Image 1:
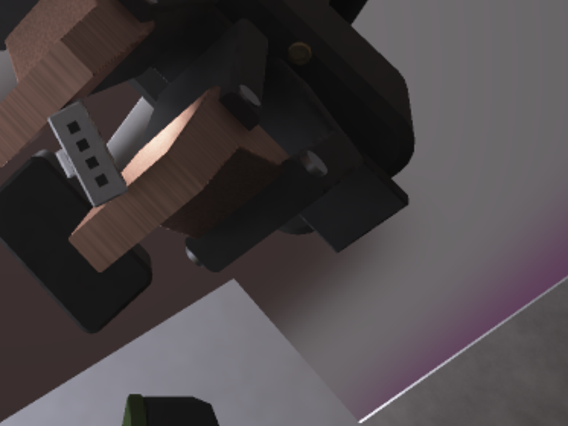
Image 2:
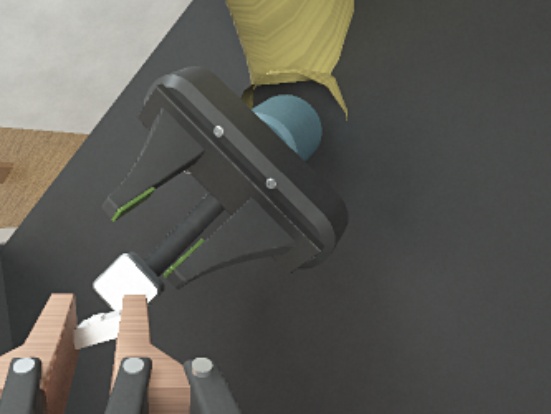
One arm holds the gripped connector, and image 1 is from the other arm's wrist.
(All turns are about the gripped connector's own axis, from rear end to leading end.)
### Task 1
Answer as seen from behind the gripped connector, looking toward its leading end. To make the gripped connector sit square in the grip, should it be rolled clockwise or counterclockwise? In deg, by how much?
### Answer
clockwise, 16°

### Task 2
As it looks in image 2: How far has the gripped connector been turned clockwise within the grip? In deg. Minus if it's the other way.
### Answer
-16
